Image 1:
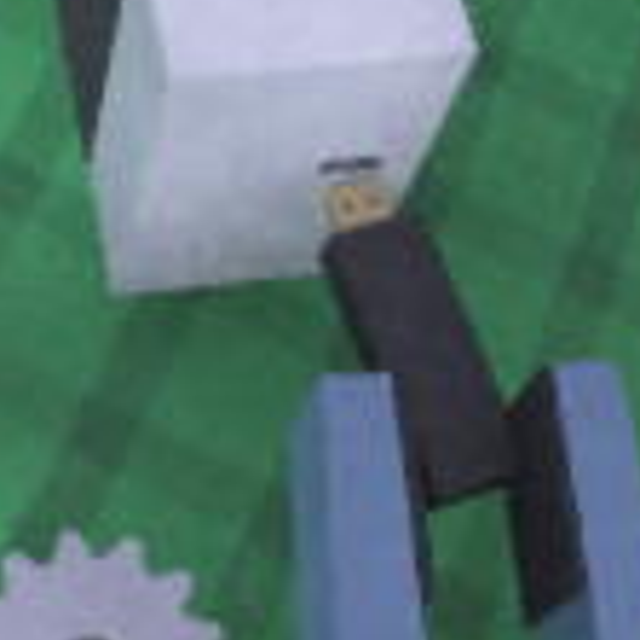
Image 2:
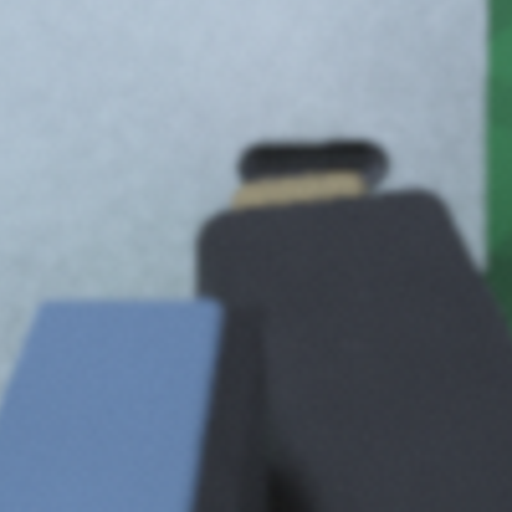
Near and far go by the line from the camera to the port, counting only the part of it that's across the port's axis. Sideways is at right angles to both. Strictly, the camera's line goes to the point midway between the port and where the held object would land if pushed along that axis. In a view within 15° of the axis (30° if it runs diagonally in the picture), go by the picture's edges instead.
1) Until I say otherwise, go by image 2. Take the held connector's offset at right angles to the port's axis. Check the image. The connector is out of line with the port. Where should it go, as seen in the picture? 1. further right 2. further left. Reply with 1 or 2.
1
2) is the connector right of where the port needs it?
no
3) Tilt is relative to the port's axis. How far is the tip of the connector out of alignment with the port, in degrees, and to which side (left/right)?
10 degrees, left
